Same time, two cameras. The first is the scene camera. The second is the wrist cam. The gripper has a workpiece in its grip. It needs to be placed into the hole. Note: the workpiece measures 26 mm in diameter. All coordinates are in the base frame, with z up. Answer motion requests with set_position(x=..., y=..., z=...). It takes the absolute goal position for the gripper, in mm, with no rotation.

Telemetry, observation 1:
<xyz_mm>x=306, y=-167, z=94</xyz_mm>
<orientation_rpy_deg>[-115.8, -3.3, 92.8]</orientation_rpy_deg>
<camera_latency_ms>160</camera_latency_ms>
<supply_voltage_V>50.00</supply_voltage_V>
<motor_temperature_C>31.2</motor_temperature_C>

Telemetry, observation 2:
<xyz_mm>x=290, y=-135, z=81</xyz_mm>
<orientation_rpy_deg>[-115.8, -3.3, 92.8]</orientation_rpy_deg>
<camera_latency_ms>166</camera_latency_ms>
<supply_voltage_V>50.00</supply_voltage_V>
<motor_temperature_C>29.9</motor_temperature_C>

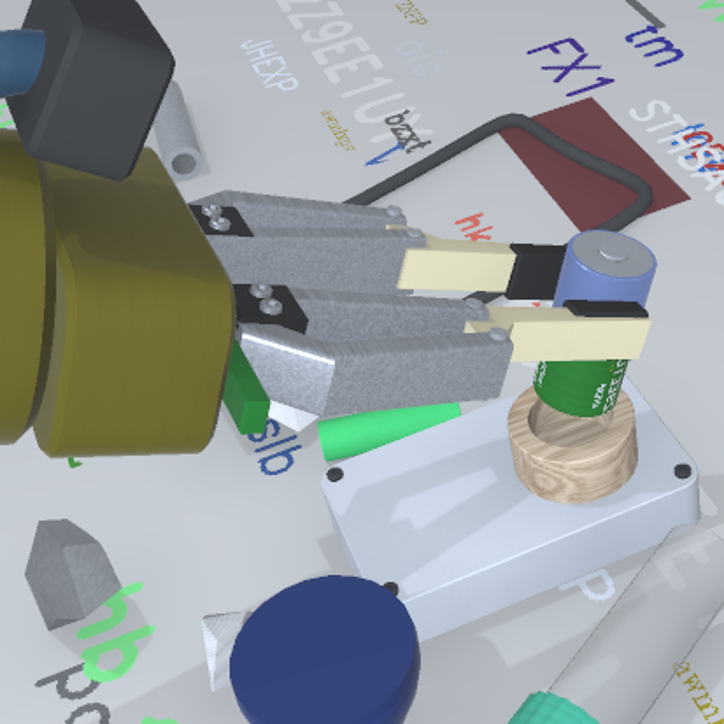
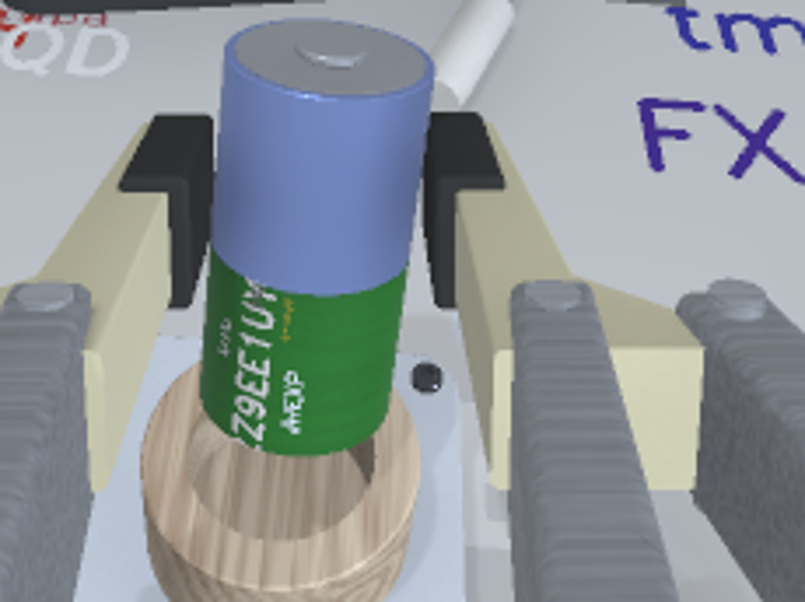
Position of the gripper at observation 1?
x=306, y=-167, z=94
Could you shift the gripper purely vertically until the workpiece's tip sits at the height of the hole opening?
set_position(x=290, y=-135, z=70)
